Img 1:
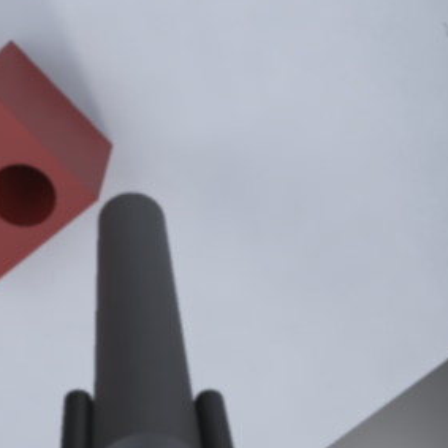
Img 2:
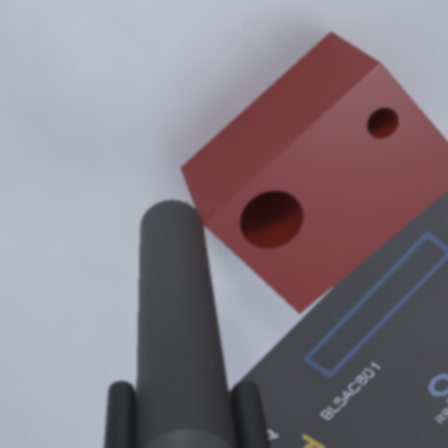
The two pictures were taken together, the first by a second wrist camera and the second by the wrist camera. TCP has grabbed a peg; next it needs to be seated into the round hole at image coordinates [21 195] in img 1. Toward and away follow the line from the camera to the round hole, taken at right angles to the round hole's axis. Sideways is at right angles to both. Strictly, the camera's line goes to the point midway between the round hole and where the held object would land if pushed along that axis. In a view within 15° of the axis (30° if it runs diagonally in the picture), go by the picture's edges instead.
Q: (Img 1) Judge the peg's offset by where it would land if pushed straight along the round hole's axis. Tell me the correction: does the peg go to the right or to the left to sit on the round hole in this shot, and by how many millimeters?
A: To the left, 30.5 millimeters

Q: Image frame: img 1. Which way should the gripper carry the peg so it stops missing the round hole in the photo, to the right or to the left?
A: It should carry it to the left.

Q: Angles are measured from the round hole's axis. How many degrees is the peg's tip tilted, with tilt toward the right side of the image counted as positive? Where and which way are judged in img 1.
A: -6°

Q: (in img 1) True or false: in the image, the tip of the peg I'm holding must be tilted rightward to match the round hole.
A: True
